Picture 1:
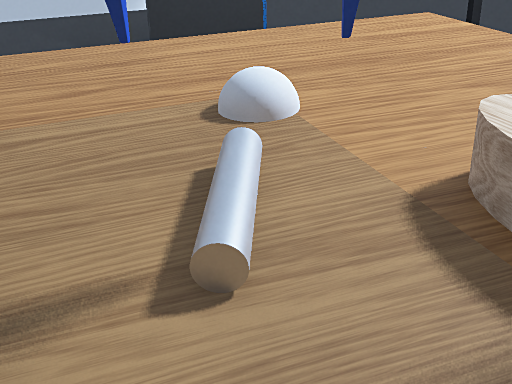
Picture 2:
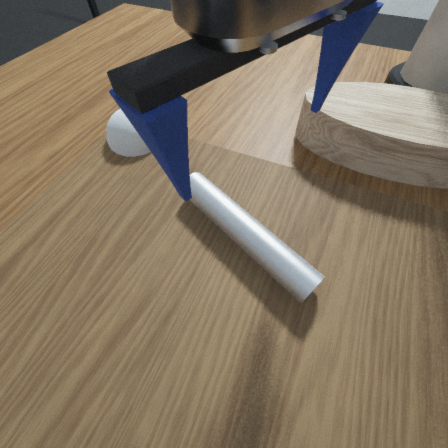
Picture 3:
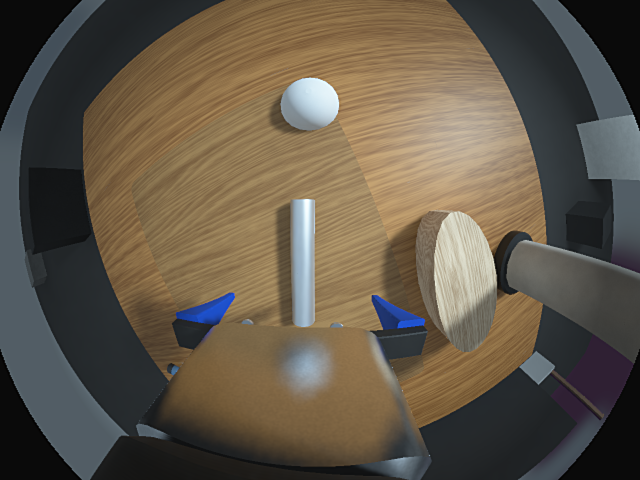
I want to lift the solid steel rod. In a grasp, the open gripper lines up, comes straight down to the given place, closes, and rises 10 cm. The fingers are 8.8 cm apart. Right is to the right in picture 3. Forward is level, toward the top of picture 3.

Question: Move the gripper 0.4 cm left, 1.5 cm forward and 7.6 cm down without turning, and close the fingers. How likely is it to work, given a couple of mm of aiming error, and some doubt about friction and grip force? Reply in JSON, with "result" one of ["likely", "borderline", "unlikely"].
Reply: {"result": "likely"}

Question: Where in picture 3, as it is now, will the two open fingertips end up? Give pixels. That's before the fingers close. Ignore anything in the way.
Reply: (257, 248) and (348, 249)
